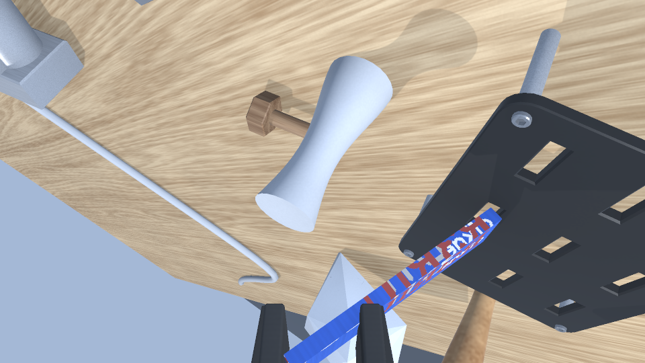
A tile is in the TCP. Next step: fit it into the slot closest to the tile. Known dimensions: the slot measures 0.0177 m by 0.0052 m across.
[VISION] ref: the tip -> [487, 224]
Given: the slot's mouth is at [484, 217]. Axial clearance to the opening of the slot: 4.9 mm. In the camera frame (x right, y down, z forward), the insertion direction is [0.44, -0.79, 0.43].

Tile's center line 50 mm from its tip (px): [361, 315]
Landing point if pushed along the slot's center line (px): [491, 212]

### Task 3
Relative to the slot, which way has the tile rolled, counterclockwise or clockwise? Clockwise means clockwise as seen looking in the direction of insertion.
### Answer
Counterclockwise

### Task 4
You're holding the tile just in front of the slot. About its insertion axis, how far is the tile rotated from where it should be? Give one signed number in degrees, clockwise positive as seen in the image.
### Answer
-5°

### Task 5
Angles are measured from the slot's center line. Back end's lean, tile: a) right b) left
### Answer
b

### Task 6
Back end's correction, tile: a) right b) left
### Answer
a
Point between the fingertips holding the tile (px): [322, 326]
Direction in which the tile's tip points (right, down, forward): [0.82, -0.48, 0.31]

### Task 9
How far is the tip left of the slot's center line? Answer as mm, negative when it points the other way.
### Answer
-1

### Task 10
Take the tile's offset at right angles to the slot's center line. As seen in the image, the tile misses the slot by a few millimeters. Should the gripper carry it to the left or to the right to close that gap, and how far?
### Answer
To the left, 1 mm

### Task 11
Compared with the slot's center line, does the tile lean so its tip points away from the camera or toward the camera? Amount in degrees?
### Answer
Away, 7°

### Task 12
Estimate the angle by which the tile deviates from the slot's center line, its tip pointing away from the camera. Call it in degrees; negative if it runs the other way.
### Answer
7
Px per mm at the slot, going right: 3.2
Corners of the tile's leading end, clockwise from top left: [491, 207], [502, 218], [483, 241], [473, 230]

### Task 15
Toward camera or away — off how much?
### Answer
4 mm toward the camera.

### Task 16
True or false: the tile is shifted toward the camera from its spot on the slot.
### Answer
True
